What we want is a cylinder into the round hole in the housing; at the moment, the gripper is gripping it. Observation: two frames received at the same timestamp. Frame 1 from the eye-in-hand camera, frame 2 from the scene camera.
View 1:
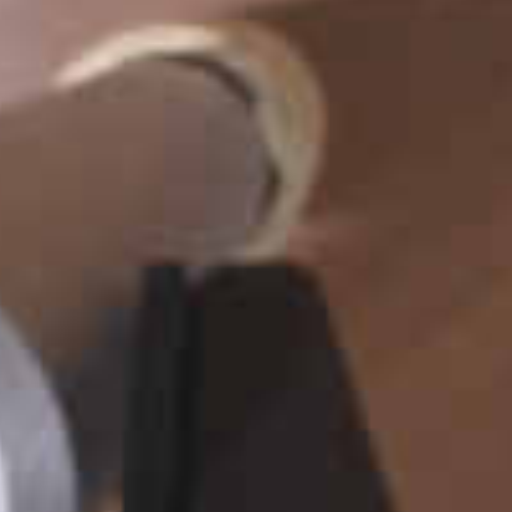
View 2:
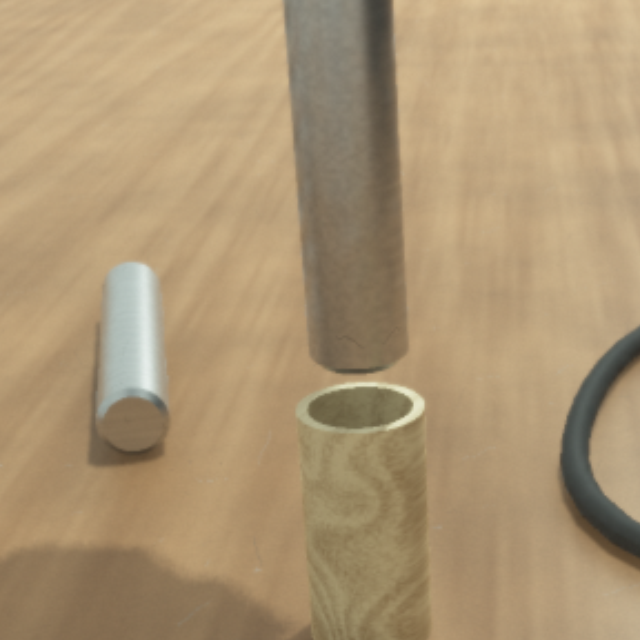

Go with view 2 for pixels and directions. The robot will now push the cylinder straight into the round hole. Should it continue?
Yes. It's lined up and straight, so push it straight in.
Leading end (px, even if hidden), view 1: (155, 170)
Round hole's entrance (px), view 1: (168, 165)
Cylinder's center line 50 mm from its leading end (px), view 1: (22, 290)
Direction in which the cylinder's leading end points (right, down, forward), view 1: [-0.01, 0.03, 1.00]
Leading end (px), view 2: (359, 359)
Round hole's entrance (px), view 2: (360, 406)
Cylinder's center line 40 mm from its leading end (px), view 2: (342, 78)
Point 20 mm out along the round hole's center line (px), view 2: (353, 276)
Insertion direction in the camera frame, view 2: [0.03, 0.91, 0.41]
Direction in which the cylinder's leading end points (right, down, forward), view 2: [0.04, 0.91, 0.41]
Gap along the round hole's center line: 7.5 mm
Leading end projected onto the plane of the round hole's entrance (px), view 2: (362, 407)
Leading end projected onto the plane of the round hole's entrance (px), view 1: (168, 160)
